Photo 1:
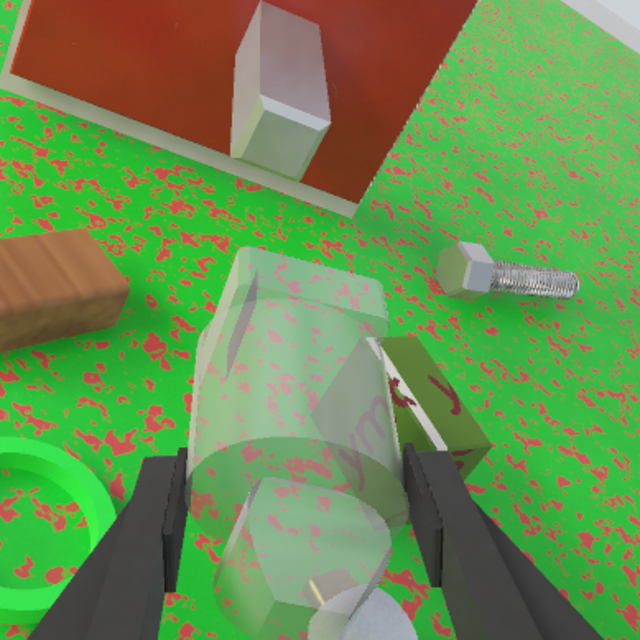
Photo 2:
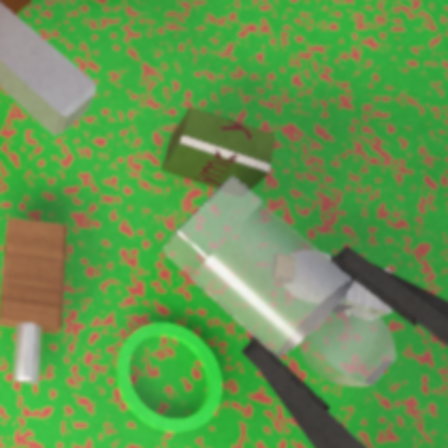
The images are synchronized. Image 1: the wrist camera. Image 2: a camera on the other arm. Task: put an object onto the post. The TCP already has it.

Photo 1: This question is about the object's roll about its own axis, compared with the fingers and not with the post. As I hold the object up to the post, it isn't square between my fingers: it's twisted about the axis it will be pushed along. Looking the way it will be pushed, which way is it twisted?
Clockwise

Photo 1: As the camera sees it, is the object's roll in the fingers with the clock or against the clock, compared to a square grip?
with the clock

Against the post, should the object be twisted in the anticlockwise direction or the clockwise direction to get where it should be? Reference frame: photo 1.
clockwise

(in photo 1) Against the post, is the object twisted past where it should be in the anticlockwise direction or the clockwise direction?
anticlockwise

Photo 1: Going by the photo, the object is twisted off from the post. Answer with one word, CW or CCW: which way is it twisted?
CCW

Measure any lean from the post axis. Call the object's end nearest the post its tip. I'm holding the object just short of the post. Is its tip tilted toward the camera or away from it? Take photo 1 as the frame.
Away from the camera.

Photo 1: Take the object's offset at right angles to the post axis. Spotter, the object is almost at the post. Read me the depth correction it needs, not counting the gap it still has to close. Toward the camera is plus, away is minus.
+9.9 mm

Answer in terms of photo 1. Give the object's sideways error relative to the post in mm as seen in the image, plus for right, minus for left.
+0.7 mm
